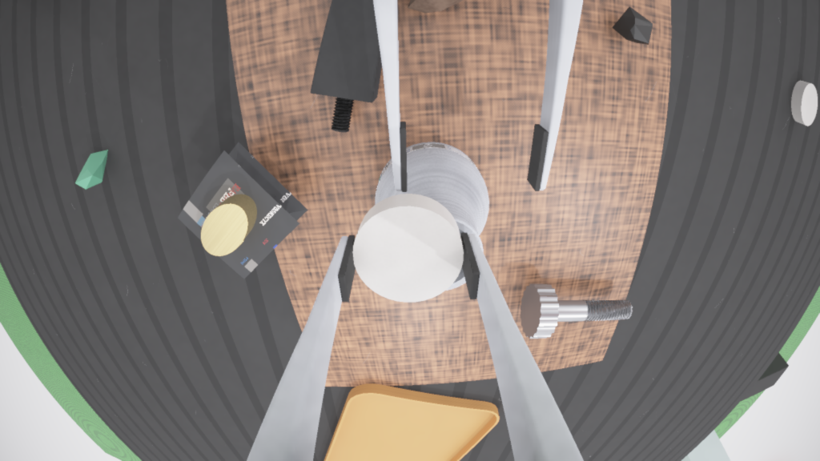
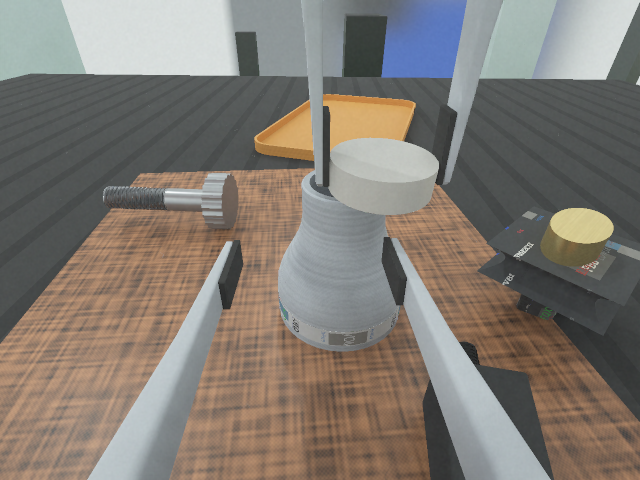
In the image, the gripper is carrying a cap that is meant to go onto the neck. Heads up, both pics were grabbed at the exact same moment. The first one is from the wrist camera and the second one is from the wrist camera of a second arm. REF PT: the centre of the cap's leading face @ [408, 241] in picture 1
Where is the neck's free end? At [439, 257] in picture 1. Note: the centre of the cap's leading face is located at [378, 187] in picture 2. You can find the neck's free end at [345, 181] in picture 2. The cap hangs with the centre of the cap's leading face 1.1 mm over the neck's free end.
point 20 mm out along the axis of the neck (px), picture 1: [444, 286]
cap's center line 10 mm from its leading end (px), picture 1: [408, 254]
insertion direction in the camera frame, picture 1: [-0.01, -0.48, 0.88]
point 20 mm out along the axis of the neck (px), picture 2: [347, 134]
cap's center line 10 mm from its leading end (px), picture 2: [382, 164]
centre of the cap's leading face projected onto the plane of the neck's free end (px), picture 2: [378, 190]
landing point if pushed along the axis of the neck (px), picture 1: [408, 240]
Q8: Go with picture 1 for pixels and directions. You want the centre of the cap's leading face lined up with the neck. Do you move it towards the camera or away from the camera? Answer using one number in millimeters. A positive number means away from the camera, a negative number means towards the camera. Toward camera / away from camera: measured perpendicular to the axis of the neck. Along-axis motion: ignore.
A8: 9
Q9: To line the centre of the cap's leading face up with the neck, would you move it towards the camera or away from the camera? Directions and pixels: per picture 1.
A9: away
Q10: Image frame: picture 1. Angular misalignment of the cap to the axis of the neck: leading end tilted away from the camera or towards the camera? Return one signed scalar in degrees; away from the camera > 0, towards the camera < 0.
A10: 2
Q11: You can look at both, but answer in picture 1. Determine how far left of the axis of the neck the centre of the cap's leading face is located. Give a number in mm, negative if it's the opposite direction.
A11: 12
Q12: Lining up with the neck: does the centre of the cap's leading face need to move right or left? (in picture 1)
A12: right
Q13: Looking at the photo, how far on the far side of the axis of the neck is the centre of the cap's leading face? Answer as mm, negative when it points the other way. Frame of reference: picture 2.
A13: -6
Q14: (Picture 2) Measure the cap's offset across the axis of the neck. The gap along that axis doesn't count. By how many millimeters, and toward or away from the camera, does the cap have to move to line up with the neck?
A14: 6 mm away from the camera.
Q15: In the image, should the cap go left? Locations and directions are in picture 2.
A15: Yes
